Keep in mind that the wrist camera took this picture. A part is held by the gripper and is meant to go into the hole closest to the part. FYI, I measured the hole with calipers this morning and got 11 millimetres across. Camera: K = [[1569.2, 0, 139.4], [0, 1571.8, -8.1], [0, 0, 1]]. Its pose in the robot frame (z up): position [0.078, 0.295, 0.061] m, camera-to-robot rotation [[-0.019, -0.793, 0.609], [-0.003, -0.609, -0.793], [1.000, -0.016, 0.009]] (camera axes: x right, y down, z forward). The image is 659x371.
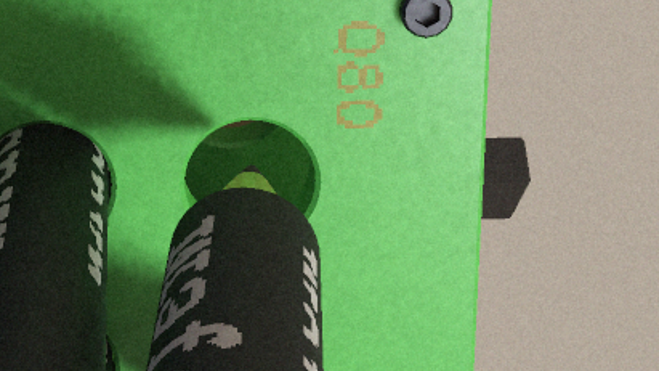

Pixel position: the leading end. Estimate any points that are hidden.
(251, 171)
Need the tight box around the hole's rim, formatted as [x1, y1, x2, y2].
[185, 122, 315, 243]
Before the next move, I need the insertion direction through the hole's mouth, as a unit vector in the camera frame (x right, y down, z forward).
[-0.01, -0.27, 0.96]
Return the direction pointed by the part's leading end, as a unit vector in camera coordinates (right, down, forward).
[0.10, -0.26, 0.96]
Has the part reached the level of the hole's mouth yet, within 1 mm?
no
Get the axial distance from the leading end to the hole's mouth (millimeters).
6 mm
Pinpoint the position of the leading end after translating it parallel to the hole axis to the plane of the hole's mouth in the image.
(245, 141)
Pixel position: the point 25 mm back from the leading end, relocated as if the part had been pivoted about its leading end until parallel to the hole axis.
(283, 321)
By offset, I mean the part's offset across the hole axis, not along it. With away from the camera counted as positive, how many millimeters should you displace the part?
4 mm
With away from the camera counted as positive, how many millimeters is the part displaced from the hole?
-4 mm
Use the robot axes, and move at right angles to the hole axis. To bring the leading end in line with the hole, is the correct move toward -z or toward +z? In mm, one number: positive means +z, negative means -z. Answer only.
0
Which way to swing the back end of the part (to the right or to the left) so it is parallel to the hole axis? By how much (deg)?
right, 6°
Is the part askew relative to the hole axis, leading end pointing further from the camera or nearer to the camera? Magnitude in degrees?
further, 2°
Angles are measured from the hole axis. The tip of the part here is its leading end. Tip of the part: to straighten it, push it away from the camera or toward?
Toward
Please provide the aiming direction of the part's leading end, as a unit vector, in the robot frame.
[0.79, -0.60, 0.11]
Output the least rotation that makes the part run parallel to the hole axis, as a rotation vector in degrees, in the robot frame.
[4, 5, 0]
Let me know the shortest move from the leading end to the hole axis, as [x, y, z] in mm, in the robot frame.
[-2.3, -3.0, 0.5]
